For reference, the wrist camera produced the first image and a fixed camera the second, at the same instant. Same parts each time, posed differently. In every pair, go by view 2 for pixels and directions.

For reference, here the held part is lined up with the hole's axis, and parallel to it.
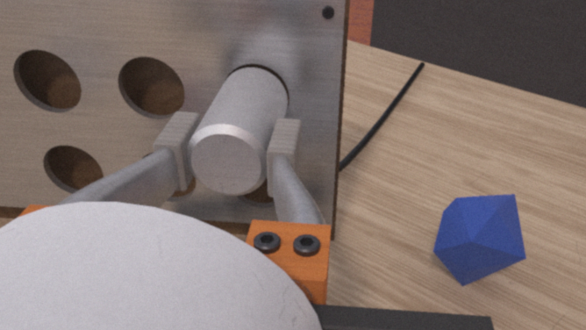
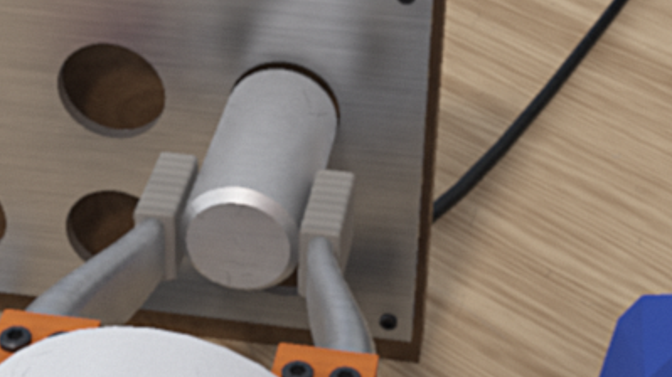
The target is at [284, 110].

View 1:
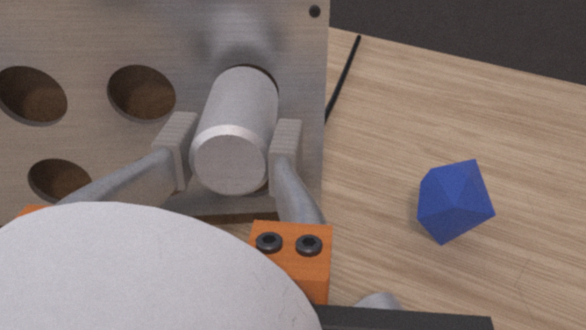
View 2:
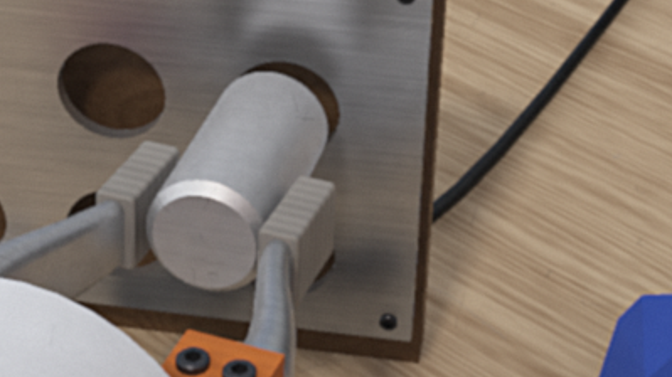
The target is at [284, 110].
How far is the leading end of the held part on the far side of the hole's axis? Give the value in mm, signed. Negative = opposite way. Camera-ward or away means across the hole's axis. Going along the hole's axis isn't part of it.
-3.5
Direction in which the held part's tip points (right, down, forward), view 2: [0.23, -0.39, 0.89]
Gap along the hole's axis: 9.6 mm

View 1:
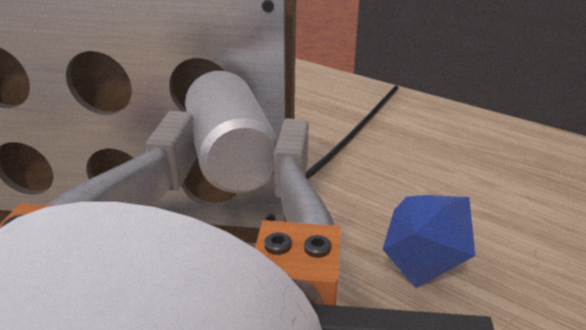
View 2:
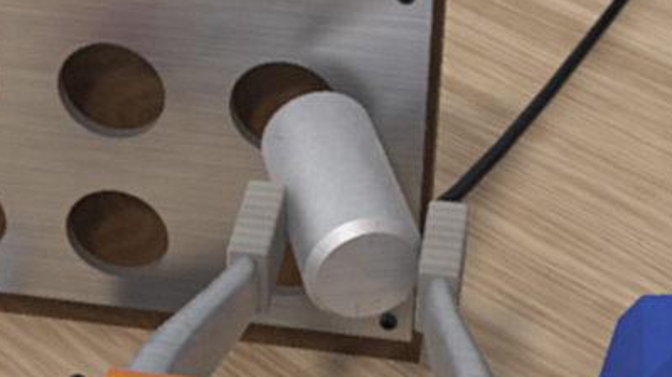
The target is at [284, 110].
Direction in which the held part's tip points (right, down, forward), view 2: [-0.23, -0.46, 0.85]
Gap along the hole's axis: 5.8 mm

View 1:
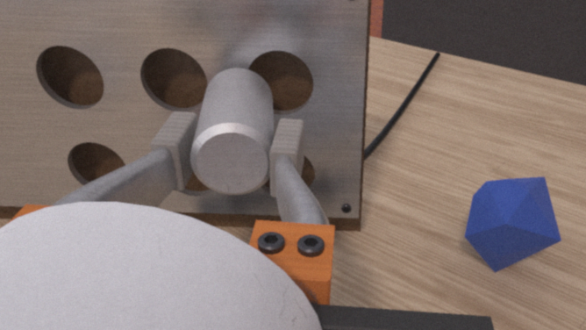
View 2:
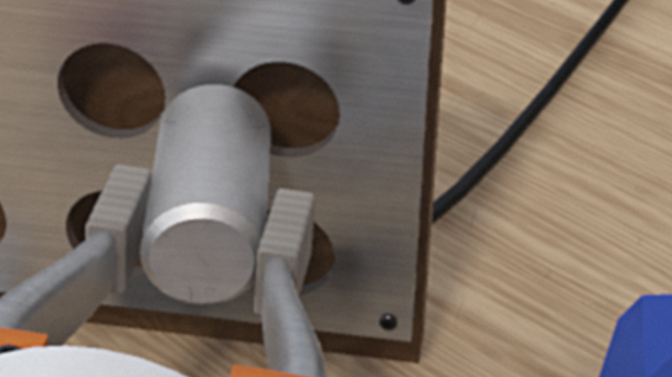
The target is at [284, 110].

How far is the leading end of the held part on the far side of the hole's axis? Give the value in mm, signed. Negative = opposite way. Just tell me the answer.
9.5
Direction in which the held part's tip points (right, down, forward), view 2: [-0.02, -0.45, 0.89]
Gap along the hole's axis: 1.8 mm
